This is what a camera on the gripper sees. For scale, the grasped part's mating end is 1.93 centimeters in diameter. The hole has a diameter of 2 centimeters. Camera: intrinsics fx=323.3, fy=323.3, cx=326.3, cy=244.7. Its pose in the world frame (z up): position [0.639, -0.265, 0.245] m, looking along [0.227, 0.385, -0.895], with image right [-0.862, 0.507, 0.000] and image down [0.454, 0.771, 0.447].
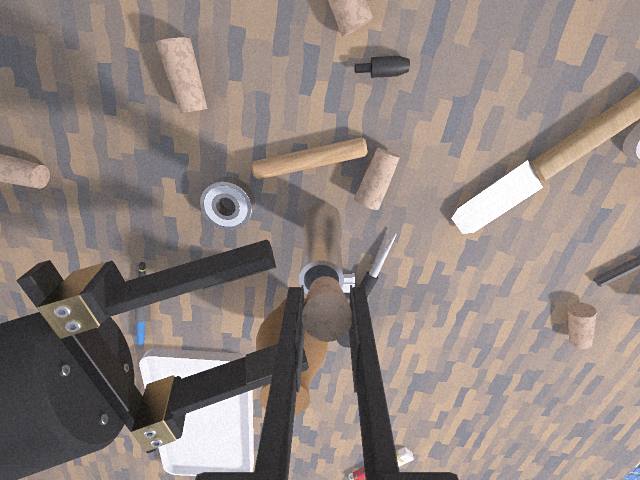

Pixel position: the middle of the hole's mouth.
[321, 280]
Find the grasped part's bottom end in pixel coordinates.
[325, 292]
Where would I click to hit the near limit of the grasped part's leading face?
[325, 276]
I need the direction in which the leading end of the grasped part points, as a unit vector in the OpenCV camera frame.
[-0.02, -0.11, 0.99]
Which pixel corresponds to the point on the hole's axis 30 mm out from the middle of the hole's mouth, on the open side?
[320, 314]
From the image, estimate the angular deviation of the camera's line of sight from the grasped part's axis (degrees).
15
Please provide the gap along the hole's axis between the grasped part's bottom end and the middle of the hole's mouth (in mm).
12
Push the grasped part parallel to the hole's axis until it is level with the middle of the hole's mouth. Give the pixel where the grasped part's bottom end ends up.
[325, 279]
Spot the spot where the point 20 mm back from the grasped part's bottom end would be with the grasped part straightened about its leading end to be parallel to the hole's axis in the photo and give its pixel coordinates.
[325, 316]
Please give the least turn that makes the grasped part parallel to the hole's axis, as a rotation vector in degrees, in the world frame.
[-17, 11, 0]
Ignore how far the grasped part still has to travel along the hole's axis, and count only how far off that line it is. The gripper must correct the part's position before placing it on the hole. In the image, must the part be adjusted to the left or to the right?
To the left
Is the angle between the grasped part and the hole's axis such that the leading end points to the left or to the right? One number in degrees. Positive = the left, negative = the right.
1
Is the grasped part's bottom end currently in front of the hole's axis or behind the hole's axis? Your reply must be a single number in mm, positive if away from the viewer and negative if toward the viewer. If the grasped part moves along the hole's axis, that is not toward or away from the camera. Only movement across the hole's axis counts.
0
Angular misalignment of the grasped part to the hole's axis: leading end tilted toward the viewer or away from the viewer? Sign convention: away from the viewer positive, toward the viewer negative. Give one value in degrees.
20
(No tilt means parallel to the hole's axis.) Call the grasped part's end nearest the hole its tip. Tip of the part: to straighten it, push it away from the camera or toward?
Toward
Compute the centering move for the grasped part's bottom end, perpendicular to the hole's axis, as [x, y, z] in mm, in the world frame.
[2.1, -0.9, 0.0]
